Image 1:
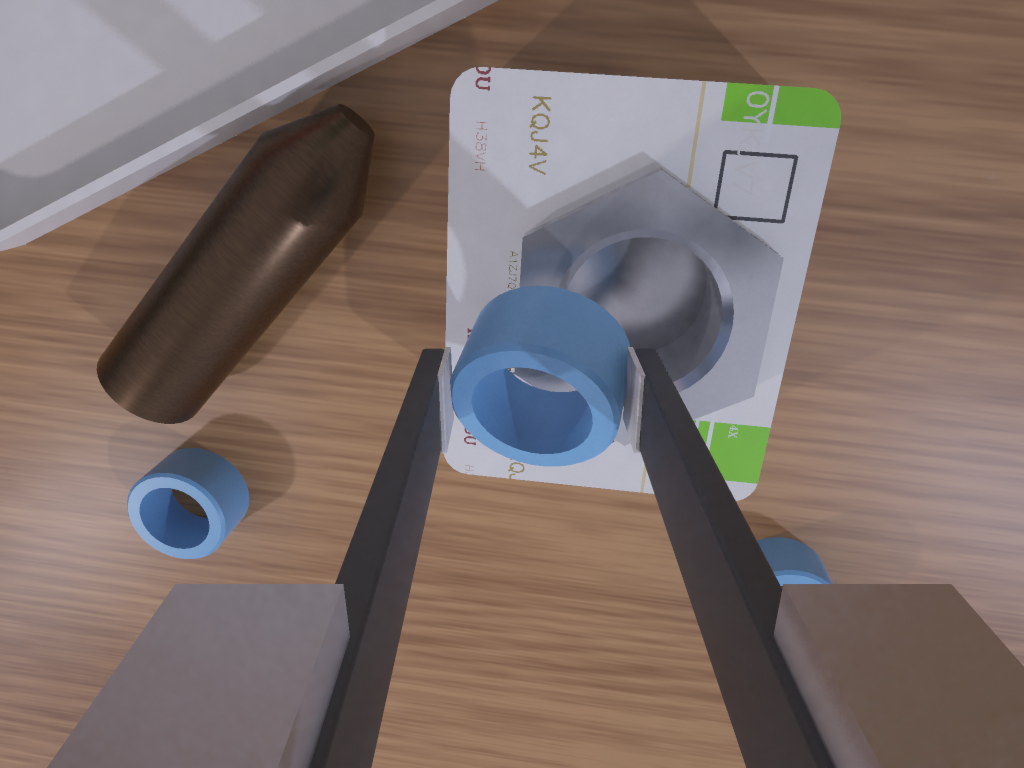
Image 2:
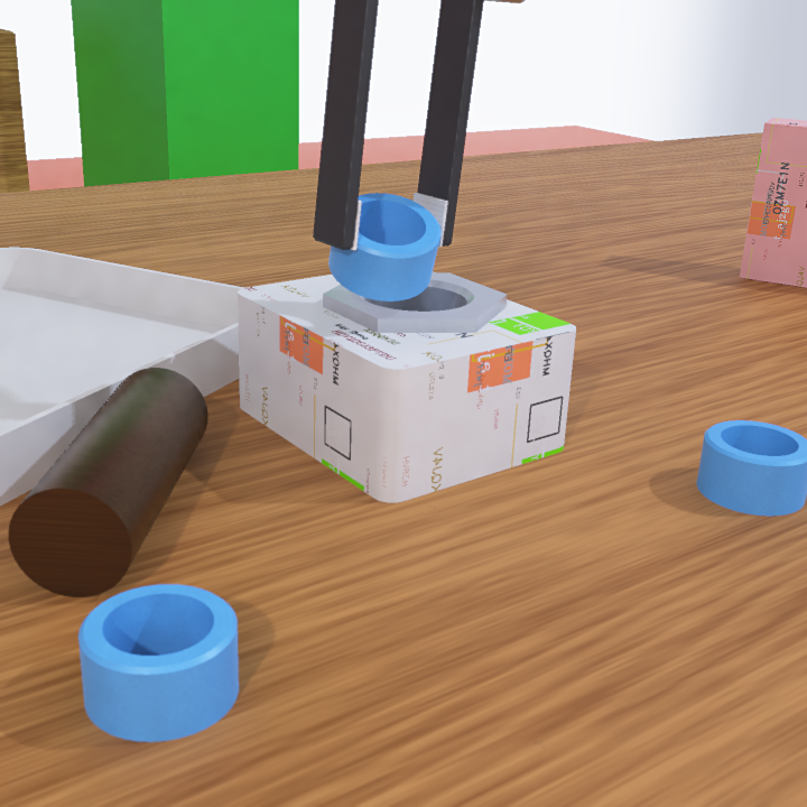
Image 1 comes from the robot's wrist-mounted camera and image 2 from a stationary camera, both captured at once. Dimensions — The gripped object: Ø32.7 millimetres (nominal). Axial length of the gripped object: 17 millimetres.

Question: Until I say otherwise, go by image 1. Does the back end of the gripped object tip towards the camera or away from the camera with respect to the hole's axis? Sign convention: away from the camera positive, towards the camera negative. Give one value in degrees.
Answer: 22
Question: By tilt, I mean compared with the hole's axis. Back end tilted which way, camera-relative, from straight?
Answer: Away from the camera.
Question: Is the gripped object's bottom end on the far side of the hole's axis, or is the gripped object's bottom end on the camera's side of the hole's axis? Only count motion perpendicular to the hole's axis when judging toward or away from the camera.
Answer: Far side
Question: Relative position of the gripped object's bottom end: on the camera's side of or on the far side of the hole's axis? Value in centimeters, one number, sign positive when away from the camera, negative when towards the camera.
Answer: 0.2
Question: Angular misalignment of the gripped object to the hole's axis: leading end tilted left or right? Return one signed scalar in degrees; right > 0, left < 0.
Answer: 10
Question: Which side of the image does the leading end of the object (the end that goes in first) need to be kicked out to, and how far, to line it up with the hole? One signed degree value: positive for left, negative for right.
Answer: 10°
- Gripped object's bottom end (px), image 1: (550, 351)
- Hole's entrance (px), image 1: (641, 319)
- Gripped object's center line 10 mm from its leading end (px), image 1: (539, 385)
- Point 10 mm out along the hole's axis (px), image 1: (644, 334)
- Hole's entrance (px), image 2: (416, 294)
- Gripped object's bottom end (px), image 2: (380, 267)
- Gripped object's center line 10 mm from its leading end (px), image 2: (385, 242)
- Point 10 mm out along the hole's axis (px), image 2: (417, 264)
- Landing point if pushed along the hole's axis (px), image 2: (378, 305)
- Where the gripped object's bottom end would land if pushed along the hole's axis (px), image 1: (554, 331)
